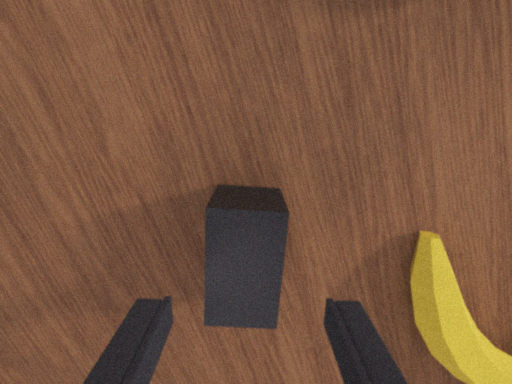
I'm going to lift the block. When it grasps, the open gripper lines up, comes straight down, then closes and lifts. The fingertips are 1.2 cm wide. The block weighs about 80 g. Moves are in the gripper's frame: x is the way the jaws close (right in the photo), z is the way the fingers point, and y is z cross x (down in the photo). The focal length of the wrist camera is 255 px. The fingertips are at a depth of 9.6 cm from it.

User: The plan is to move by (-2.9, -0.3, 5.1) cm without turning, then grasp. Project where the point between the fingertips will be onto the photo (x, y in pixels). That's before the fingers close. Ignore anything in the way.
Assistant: (199, 239)

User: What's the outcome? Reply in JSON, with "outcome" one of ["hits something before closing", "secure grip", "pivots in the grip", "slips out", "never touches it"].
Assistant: {"outcome": "hits something before closing"}

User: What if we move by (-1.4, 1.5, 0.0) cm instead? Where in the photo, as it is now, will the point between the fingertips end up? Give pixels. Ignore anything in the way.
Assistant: (213, 342)

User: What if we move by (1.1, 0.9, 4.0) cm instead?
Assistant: (269, 270)

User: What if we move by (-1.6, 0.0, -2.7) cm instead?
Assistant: (189, 381)
